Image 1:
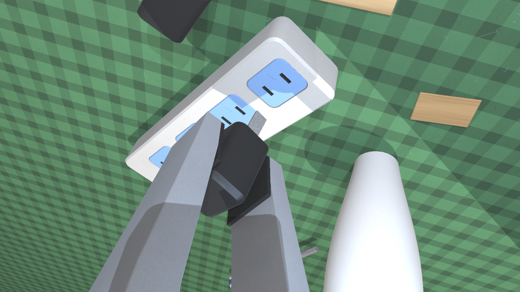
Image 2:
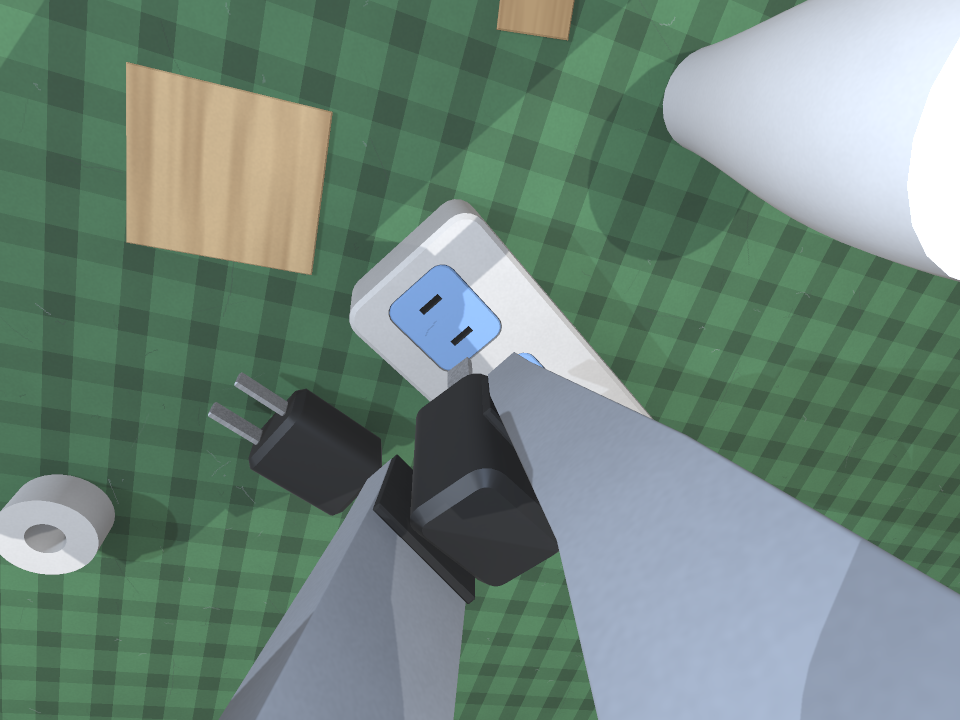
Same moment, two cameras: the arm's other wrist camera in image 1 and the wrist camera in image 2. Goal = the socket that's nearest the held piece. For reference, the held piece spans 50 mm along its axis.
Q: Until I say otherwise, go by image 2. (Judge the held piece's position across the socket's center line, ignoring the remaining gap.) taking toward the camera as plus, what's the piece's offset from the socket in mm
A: -8.5 mm
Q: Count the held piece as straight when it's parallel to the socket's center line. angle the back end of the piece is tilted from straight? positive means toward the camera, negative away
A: -4°
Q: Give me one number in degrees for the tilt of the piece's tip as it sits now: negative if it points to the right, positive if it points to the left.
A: -7°
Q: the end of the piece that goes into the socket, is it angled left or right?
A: right
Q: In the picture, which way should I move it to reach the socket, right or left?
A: left
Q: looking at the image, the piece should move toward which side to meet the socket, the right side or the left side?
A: the left side
